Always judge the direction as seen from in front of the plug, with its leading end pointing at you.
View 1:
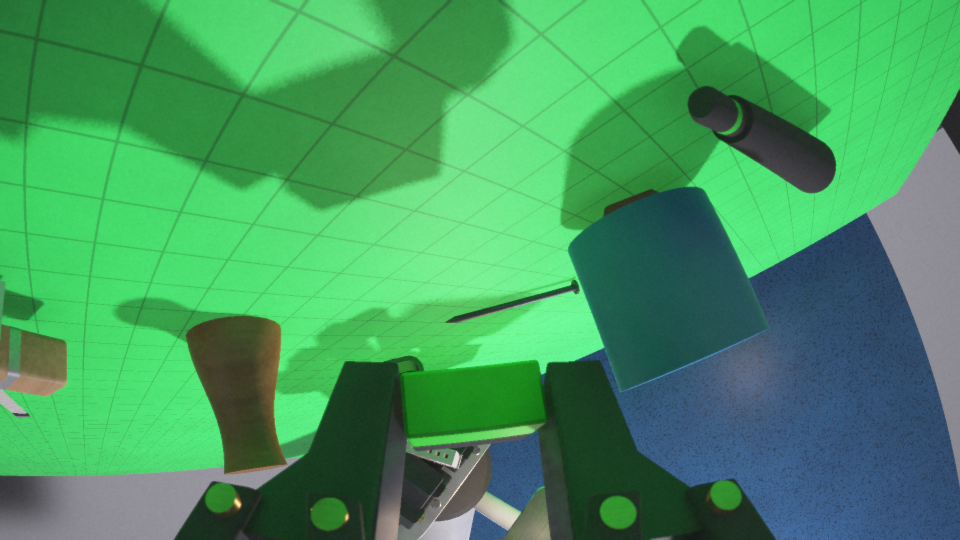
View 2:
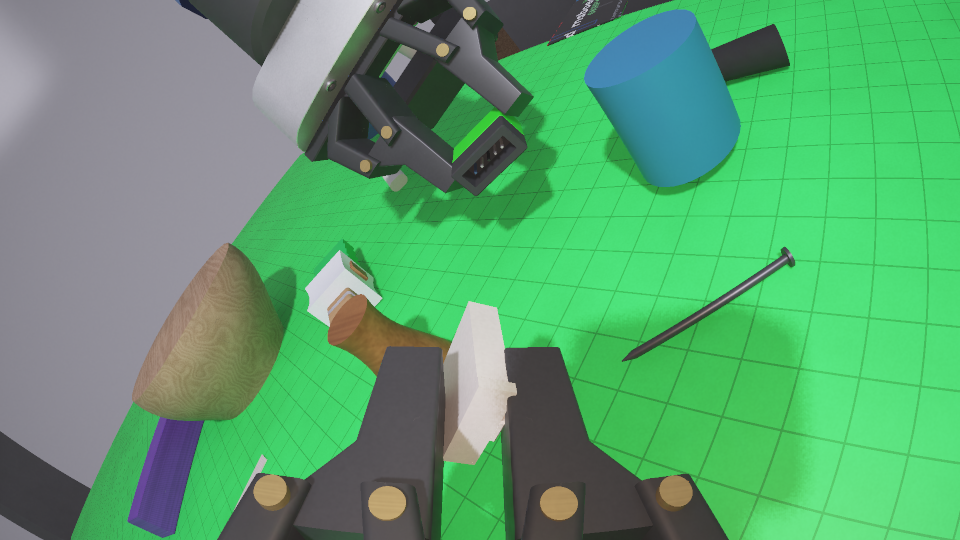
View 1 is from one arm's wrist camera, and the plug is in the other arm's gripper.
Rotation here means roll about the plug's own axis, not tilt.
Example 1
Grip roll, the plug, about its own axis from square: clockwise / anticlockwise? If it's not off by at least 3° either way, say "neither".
Anticlockwise
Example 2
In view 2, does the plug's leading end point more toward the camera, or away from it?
Away
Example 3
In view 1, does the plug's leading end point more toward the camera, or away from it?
Toward
